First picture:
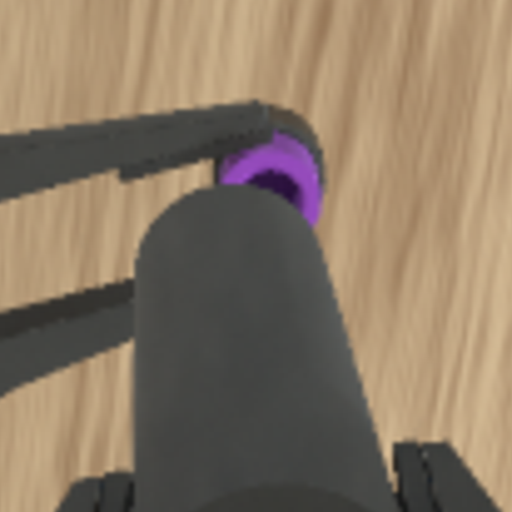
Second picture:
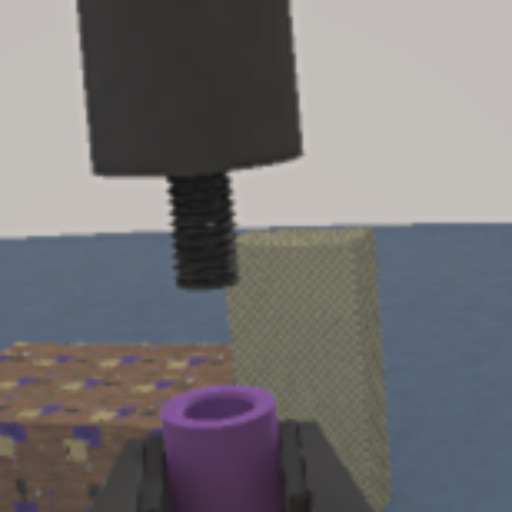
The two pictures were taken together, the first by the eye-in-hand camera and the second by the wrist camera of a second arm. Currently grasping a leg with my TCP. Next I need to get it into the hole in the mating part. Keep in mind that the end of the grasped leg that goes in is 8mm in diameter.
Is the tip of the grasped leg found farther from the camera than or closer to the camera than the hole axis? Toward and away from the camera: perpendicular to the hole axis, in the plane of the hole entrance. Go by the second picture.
closer

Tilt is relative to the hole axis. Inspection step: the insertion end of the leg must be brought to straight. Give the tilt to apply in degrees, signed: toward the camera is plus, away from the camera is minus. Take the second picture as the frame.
-2°

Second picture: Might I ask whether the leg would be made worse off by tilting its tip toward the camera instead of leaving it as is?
Yes
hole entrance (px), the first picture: x=270, y=201
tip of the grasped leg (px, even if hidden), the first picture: x=225, y=248
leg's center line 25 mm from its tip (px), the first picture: x=233, y=301
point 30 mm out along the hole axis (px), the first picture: x=274, y=253
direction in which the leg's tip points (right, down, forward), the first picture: [-0.06, -0.36, 0.93]
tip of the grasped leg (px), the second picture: x=208, y=283
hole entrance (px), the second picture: x=217, y=405
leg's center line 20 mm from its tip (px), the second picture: x=193, y=112
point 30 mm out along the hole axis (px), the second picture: x=190, y=171
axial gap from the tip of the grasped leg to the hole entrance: 17.7 mm
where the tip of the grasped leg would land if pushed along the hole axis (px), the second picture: x=224, y=424
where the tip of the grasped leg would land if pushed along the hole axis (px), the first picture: x=226, y=218

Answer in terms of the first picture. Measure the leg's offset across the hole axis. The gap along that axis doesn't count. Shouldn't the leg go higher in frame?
Yes

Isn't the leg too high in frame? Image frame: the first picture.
No

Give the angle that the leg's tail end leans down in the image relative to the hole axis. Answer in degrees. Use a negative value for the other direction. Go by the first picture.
1
